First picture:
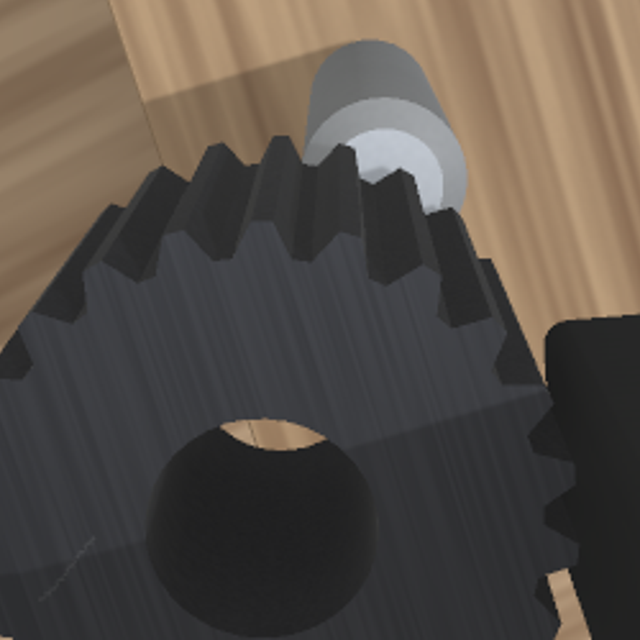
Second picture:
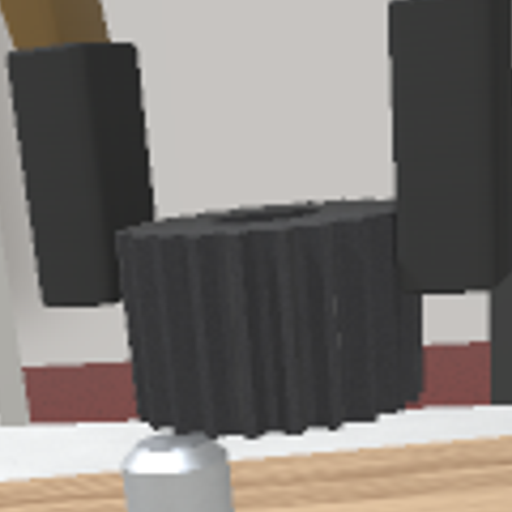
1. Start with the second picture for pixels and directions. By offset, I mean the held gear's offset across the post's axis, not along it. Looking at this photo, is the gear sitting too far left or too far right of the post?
It's sitting too far right.
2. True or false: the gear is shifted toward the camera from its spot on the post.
False
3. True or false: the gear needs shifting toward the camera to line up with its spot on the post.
True
